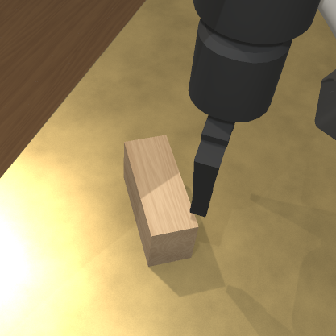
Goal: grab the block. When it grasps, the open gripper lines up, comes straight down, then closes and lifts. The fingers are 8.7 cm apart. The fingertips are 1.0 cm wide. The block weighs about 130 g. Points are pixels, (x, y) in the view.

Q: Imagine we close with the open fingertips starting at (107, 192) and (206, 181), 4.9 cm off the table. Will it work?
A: Yes
